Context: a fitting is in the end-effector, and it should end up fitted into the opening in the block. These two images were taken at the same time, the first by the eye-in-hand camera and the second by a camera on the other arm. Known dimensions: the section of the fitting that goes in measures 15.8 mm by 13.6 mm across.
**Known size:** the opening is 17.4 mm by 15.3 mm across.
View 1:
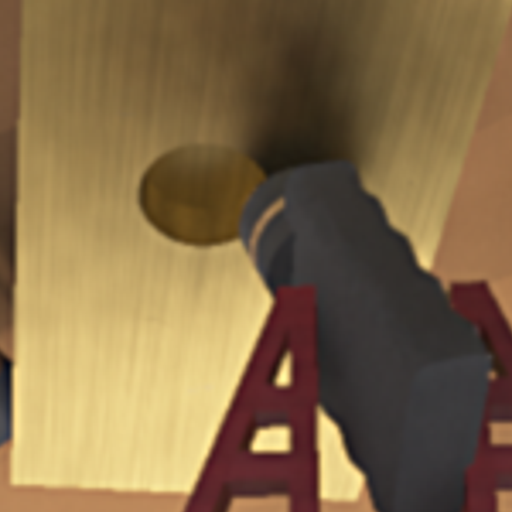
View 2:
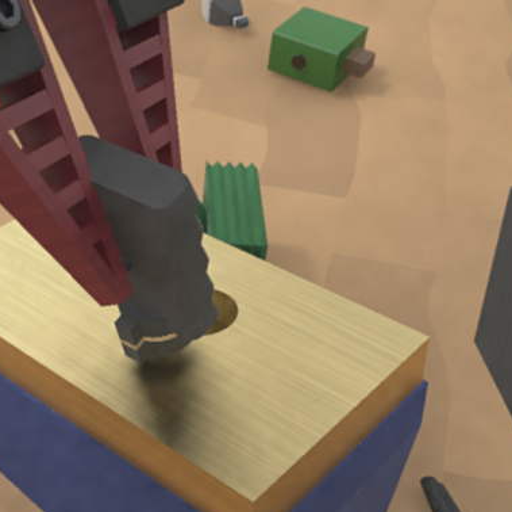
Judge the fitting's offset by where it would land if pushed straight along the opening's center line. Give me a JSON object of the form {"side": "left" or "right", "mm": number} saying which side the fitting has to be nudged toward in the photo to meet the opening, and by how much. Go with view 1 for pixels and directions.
{"side": "left", "mm": 10.3}
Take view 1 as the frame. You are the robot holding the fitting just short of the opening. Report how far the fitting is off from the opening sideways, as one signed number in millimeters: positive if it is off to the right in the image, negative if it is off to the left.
+10.3 mm
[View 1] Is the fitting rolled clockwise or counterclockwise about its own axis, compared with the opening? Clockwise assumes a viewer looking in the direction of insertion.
counterclockwise
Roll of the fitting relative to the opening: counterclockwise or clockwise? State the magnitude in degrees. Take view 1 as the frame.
counterclockwise, 6°
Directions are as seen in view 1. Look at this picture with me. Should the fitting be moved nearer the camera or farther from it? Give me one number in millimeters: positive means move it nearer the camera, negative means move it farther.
+0.9 mm
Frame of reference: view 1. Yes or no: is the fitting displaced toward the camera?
No
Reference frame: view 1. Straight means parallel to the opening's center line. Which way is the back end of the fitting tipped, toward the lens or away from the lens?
Toward the lens
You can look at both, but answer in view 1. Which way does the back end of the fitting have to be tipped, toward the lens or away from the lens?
Away from the lens
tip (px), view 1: [294, 215]
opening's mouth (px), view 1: [204, 196]
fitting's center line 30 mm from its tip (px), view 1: [398, 383]
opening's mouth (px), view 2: [198, 311]
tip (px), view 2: [163, 325]
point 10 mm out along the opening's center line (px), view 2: [196, 268]
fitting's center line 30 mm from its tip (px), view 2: [132, 212]
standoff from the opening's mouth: 3.2 mm
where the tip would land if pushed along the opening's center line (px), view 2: [164, 339]
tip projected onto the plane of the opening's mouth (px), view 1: [292, 198]
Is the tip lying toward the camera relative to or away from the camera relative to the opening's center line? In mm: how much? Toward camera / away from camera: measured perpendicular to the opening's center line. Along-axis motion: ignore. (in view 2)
toward, 7.9 mm
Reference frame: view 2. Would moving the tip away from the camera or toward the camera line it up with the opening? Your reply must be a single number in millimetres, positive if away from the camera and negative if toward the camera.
7.9
